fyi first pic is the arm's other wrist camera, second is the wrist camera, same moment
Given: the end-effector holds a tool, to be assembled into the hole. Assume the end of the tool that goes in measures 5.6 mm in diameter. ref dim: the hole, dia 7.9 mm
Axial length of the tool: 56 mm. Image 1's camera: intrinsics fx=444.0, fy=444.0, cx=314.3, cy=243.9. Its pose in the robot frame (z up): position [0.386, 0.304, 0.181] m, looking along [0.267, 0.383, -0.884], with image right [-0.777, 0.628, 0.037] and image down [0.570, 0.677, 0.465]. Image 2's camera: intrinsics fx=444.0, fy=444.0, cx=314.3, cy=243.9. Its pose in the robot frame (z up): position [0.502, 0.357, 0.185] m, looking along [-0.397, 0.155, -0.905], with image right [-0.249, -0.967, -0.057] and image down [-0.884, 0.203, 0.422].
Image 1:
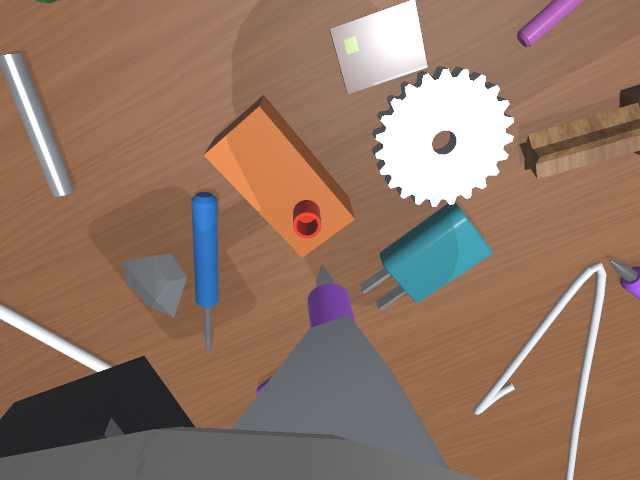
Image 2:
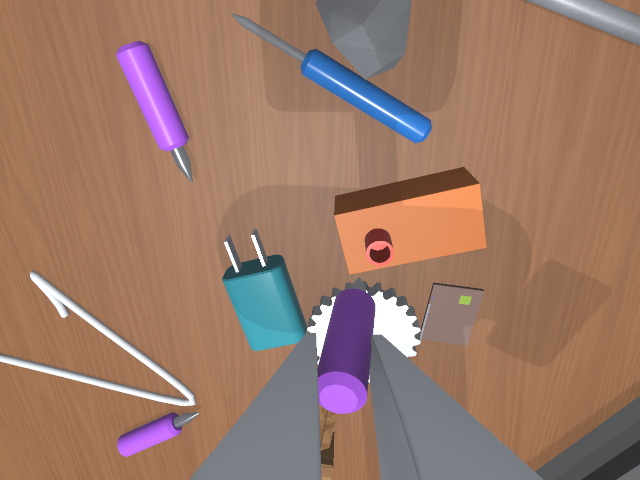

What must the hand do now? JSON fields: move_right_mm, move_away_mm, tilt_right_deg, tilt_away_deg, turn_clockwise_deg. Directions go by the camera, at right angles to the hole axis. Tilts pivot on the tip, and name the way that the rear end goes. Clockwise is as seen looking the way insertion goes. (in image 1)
{"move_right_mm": -4.0, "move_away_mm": -7.2, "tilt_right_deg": -3, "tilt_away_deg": -6, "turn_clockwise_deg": 0}
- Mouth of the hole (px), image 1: [307, 225]
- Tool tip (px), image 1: [321, 265]
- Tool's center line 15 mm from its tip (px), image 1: [327, 294]
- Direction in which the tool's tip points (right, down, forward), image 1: [-0.10, -0.55, 0.83]
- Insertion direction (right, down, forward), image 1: [-0.04, -0.47, 0.88]
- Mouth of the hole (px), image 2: [380, 253]
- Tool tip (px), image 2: [359, 278]
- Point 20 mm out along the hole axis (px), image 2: [384, 280]
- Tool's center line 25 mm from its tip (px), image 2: [352, 320]
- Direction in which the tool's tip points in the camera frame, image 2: [0.17, -0.43, 0.89]
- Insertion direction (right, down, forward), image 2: [0.06, -0.42, 0.90]
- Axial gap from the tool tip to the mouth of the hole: 17 mm
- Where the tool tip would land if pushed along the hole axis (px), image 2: [357, 255]
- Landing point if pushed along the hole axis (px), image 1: [319, 242]
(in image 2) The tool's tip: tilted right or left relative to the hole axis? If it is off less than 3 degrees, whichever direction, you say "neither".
Right
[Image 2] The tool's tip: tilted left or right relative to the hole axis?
Right
